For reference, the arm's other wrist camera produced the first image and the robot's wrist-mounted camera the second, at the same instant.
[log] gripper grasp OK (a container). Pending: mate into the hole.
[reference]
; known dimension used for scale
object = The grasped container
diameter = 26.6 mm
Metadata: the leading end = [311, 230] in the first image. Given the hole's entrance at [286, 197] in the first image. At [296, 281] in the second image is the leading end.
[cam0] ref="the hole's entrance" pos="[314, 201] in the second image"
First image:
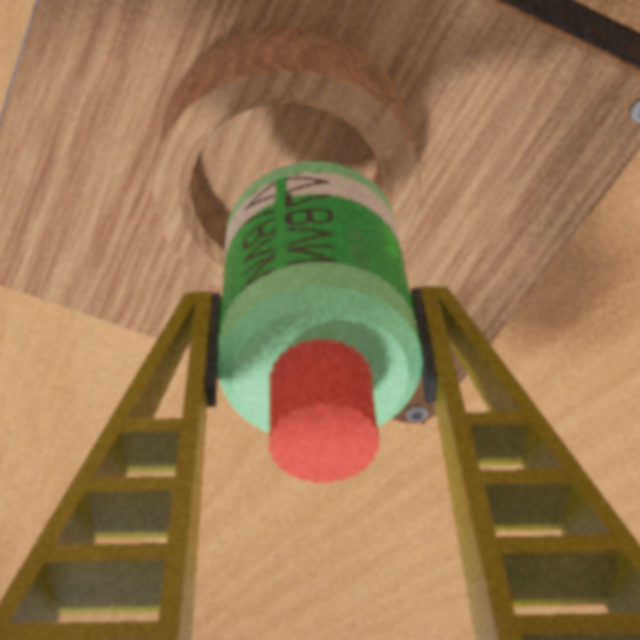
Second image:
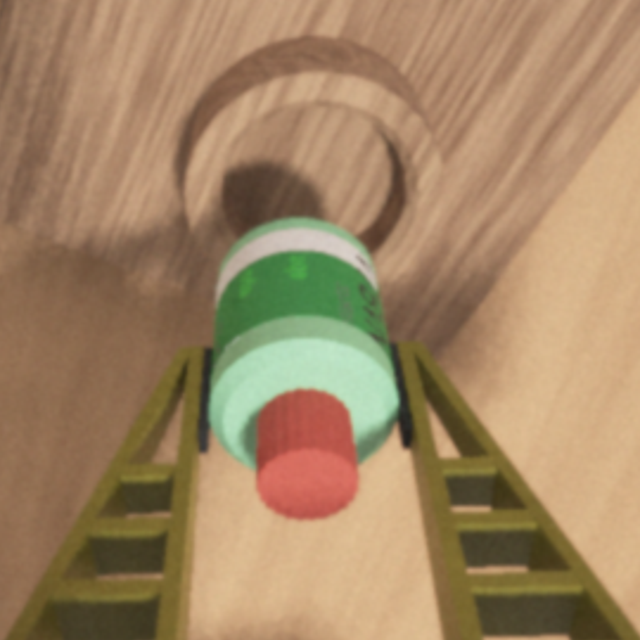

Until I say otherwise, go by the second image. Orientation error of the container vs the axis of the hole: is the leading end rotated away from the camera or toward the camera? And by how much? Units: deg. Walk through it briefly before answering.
Leading end at [296, 281]
30 mm back along its center line: [302, 396]
If it were straight, that would be at [302, 394]
The difference has a component of 1.7 px away from the camera
At about 5.33 px/mm, that's 1.7 / 5.33 = 0.3 mm
Its back end leans asin(0.3 / 30) = 1° that way, so its leading end points toward the camera
=> 1° toward
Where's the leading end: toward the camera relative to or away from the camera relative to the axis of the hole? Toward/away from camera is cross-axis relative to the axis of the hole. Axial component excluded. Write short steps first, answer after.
The second image: leading end at [296, 281], hole at [314, 201]
The first image: leading end at [311, 230], hole at [286, 197]
Let g be the gap along the axis, d the offset away from the second image's camera, and s the offset to the right in the second image
s ≈ -4.2 mm
In the second image it looks 13.0 mm out along the axis: 0.47 g + 0.88 d + 0.02 s = 13.0
In the first image it looks 5.3 mm out along the axis: 0.51 g - 0.86 d + 0.06 s = 5.3
Solving: g = 18.9 mm, d = 4.8 mm
=> away
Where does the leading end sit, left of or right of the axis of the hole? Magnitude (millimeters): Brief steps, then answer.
Leading end at [296, 281], hole at [314, 201]
Gap along the axis ≈ 18.9 mm
Pushed straight in, it lands at [293, 226]
Its miss has a component of 22.7 px left
Scale that way ≈ 5.45 px/mm
Offset = 22.7 / 5.45 = 4.2 mm
=> 4.2 mm left
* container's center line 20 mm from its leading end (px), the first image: [315, 306]
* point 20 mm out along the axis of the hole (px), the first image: [287, 262]
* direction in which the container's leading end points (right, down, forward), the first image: [0.00, -0.61, 0.79]
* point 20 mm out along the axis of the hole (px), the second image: [319, 258]
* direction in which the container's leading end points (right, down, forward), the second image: [0.00, -0.63, 0.77]
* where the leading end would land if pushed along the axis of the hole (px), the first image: [308, 171]
